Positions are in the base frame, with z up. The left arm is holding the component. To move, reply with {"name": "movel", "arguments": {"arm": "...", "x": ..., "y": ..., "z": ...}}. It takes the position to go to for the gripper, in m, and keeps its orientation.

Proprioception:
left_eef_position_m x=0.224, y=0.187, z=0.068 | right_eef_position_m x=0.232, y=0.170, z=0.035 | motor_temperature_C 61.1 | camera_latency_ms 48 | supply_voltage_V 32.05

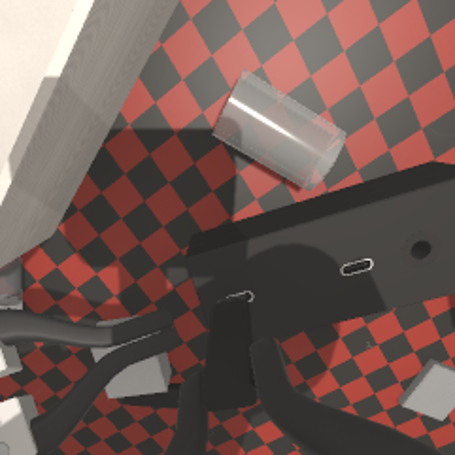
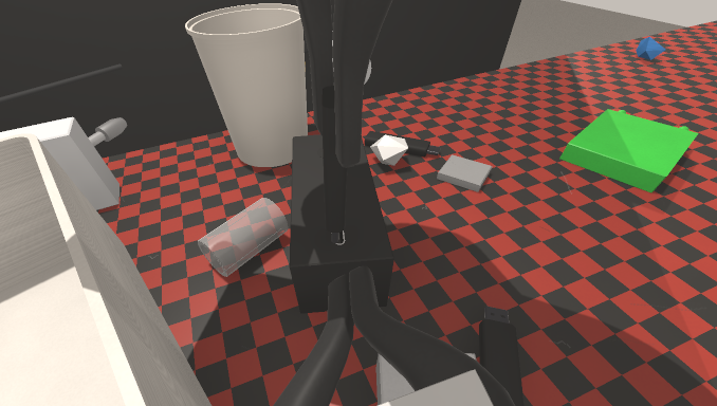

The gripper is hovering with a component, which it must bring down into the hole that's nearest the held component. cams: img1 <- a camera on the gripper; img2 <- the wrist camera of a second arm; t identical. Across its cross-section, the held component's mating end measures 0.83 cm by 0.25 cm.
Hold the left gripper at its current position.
{"name": "movel", "arguments": {"arm": "left", "x": 0.224, "y": 0.187, "z": 0.068}}
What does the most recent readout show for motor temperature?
61.1 C
